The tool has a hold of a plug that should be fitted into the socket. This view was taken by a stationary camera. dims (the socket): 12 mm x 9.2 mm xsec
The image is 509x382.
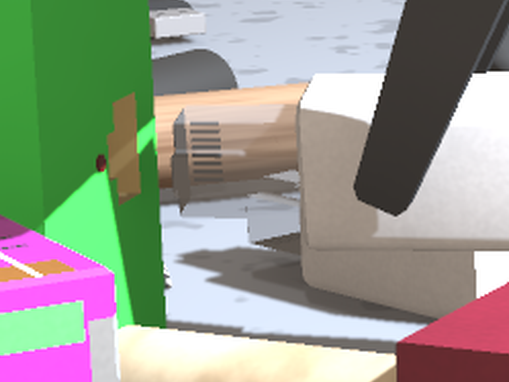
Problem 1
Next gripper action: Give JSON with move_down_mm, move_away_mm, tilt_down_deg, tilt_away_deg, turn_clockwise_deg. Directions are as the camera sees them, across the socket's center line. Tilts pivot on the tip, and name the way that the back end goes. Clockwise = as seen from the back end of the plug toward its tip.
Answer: {"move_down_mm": -1.3, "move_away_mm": -5.9, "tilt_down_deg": 1, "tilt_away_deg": -7, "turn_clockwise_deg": 8}
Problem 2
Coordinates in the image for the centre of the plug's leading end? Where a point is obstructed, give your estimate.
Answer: (181, 161)
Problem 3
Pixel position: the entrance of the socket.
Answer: (126, 148)
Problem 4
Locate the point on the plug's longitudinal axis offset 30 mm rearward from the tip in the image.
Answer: (438, 161)
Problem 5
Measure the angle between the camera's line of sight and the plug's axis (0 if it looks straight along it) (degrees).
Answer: 77°
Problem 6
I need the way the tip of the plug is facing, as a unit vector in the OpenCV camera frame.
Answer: [-0.97, 0.01, 0.25]
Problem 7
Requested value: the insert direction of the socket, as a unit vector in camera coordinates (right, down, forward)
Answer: [-0.93, 0.00, 0.37]
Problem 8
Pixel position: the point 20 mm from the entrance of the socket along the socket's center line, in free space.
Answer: (292, 151)
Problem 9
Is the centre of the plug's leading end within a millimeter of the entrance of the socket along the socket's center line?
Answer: No
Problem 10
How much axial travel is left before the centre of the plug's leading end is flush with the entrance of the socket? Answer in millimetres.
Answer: 5 mm
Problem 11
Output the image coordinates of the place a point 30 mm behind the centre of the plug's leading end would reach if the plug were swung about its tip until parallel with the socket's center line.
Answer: (432, 165)
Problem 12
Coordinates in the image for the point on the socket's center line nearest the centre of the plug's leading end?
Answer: (164, 149)
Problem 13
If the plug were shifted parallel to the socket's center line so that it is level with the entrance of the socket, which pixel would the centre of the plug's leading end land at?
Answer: (145, 160)
